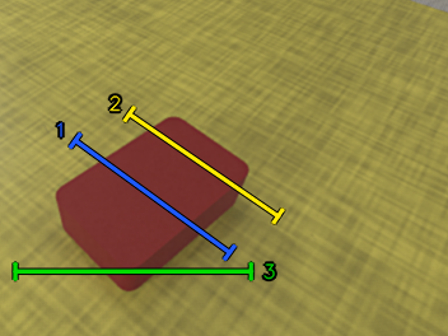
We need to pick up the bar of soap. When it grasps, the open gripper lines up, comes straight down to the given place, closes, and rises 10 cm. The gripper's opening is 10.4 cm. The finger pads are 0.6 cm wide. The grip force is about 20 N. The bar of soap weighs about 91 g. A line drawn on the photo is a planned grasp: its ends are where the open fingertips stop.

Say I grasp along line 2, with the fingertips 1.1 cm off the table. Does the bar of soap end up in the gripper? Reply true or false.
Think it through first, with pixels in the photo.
Open fingertips: [129, 114] and [278, 216]
Way in: clear.
The fingers overlap it by 1.4 cm from their tips.
Width at the pads: 5.4 cm
Once gripped, the pads press on it head-on.
Weight: about 91 g
Center of mass: [153, 196], 3.6 cm horizontally from the middle of where it's gripped
The pads can hold that.
Answer: true
